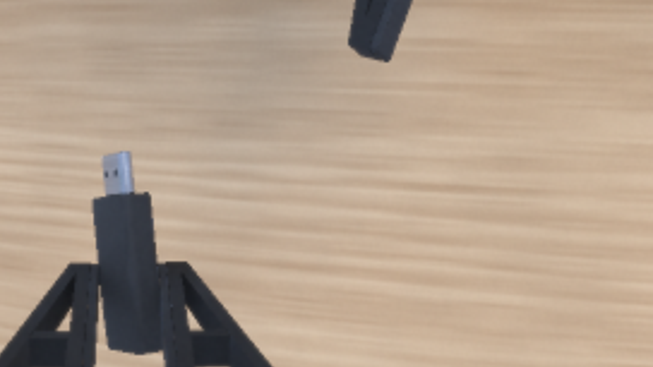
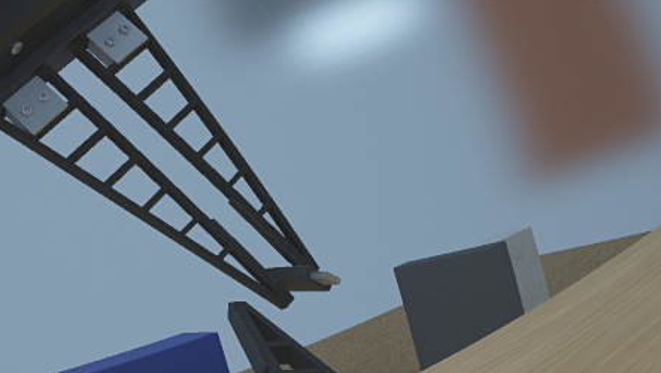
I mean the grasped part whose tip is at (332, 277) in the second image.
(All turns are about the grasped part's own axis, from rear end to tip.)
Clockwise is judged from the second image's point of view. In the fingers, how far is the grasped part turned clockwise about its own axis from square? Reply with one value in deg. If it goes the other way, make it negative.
-26
